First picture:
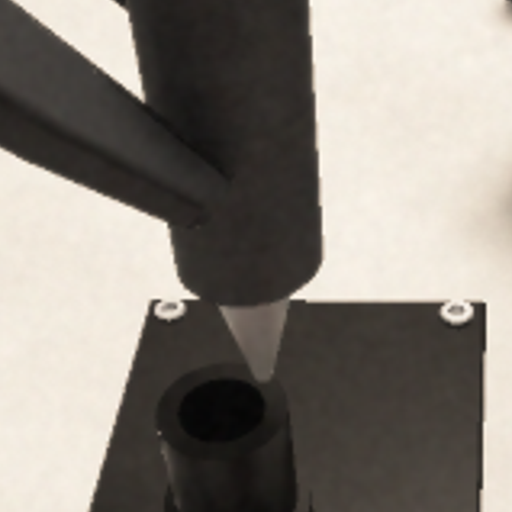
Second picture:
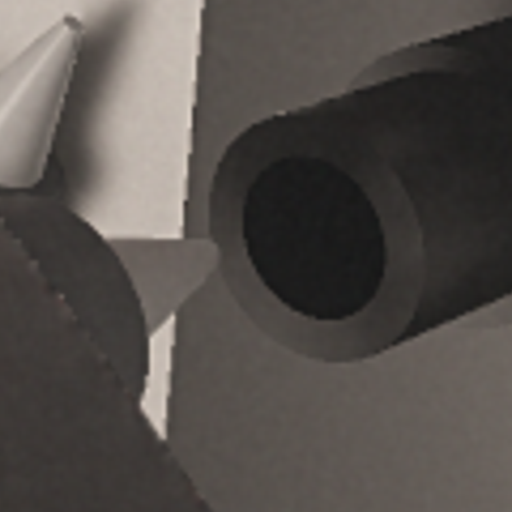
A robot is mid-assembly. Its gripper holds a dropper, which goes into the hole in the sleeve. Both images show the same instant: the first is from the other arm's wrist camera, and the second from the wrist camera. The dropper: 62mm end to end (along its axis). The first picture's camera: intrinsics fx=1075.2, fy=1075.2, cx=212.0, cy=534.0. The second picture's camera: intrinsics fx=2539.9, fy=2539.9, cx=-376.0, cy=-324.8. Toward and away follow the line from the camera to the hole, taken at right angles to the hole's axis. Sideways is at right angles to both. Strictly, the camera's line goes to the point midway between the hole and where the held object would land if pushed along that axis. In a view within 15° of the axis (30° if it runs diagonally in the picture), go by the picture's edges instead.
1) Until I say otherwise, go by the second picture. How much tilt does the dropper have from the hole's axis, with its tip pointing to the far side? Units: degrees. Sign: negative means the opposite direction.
-1.1
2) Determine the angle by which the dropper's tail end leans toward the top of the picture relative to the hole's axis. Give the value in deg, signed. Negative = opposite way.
-1.6
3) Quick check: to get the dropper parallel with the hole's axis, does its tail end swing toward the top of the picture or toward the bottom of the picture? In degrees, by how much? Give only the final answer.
up, 1.6°
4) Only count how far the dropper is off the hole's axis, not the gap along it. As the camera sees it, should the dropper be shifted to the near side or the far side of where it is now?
the near side
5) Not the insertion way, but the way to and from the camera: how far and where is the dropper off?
6.1 mm too far from the camera
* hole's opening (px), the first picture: (221, 409)
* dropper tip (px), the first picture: (263, 376)
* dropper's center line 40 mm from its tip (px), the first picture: (228, 90)
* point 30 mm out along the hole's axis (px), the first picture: (188, 226)
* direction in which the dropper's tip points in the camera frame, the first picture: [0.13, 0.63, 0.77]
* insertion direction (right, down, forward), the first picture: [0.13, 0.60, 0.79]
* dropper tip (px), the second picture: (207, 254)
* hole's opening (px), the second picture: (312, 237)
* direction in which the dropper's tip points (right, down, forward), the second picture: [0.74, -0.10, 0.66]
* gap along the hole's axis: 4.3 mm
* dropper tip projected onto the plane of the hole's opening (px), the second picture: (241, 241)
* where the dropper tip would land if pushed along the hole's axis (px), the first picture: (266, 399)
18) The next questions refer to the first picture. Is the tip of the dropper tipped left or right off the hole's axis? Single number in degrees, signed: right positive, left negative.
-0.5
